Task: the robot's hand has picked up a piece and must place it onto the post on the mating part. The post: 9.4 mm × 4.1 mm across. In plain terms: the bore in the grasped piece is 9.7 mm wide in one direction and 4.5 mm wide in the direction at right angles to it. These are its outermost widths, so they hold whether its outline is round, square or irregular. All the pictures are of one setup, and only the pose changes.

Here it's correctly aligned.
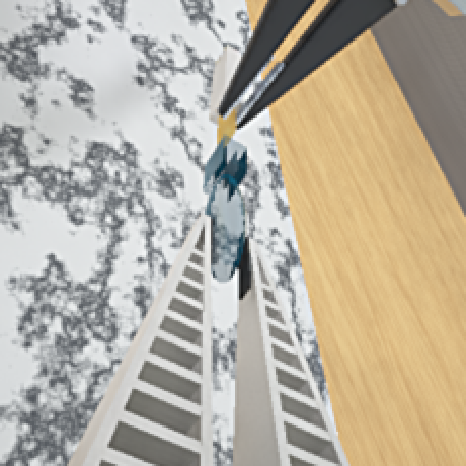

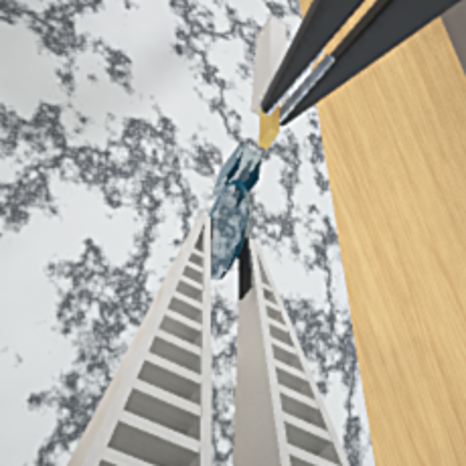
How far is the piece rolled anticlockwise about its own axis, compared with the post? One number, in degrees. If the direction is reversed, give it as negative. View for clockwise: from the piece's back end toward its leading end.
-2.9
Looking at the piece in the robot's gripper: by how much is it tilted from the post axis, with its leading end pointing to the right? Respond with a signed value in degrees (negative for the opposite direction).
2.0
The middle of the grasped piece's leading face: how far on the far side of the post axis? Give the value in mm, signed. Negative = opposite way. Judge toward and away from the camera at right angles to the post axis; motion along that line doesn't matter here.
6.2
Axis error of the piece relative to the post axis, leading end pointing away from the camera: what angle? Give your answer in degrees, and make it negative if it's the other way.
9.9
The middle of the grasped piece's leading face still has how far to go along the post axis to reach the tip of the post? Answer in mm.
9.8 mm

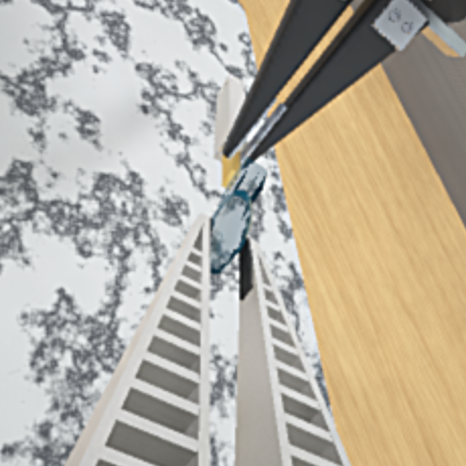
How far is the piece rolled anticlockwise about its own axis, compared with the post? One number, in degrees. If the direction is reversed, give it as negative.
-0.6
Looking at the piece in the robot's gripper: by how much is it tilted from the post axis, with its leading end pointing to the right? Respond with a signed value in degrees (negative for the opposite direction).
7.7
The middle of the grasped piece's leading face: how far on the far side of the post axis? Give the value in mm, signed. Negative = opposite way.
-9.4
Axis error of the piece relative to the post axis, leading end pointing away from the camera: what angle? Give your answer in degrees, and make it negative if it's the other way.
9.3
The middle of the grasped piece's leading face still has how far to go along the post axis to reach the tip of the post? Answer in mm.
18.6 mm

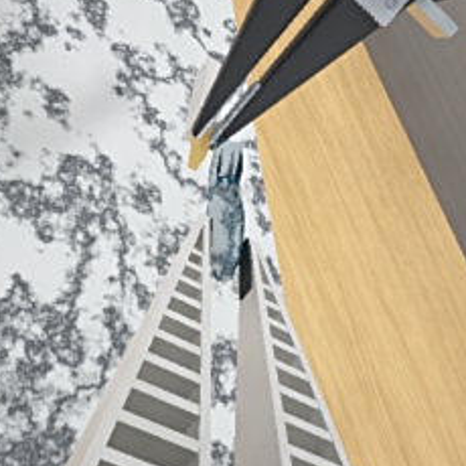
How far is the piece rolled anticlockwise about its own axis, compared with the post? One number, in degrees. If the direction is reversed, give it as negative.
20.2
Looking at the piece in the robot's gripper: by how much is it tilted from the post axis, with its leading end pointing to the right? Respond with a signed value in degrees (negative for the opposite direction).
-0.3
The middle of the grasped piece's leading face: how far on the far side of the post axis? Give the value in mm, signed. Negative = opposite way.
-4.5
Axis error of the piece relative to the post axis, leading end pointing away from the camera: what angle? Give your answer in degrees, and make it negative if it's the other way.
0.6
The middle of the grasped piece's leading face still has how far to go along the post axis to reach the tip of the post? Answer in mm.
5.4 mm
